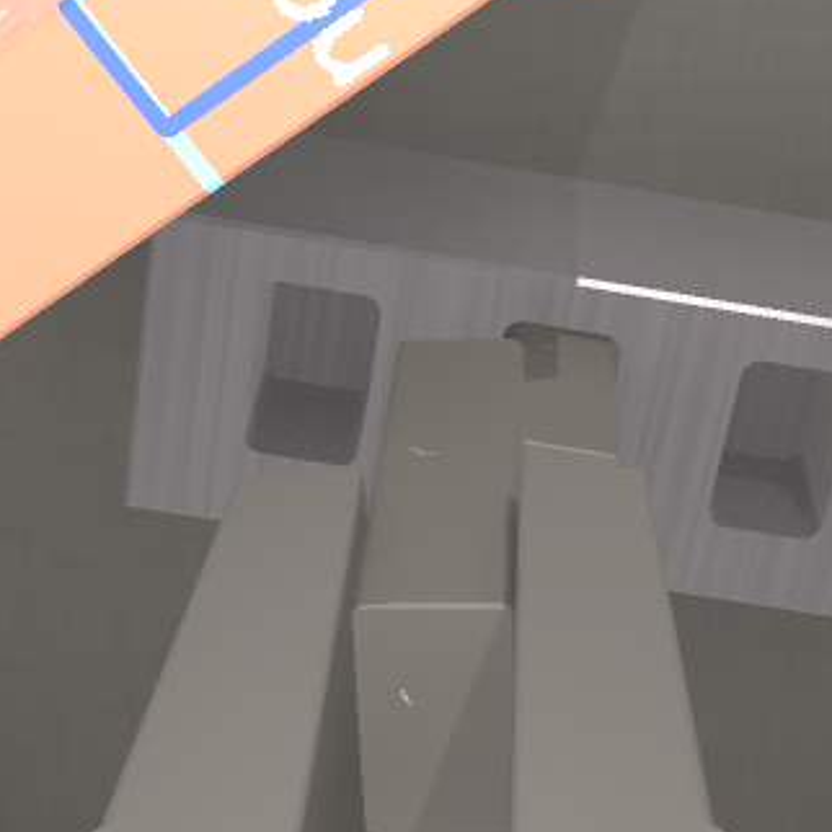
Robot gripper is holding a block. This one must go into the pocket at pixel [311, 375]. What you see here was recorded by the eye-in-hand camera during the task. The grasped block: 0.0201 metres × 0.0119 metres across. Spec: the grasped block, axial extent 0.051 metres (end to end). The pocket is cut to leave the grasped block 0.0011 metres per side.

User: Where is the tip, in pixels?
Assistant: [462, 436]
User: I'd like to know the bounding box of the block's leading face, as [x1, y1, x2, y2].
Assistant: [396, 337, 526, 530]
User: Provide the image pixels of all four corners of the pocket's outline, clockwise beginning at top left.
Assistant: [262, 278], [383, 298], [357, 468], [241, 450]
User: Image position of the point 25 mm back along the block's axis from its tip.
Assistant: [451, 559]
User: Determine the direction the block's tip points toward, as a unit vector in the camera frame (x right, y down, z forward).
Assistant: [0.02, -0.45, 0.89]
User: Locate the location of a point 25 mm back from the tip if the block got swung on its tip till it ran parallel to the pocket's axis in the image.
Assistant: [451, 566]
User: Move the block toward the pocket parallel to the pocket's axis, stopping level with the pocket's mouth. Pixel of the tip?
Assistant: [476, 269]
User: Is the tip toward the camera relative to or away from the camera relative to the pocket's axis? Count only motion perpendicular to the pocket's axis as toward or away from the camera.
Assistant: toward
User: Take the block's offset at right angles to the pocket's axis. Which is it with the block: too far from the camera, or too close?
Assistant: Too close to the camera, 16.9 mm.
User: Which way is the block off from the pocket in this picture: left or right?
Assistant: right
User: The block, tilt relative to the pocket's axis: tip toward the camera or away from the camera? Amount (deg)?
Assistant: 1.4° away
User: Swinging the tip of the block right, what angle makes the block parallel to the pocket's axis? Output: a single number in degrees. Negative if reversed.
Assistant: -0.3
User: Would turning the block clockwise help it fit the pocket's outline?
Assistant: Yes.
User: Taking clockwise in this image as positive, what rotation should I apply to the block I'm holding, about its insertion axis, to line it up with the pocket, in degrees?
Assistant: +10.8°
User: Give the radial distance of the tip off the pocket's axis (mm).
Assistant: 23.8
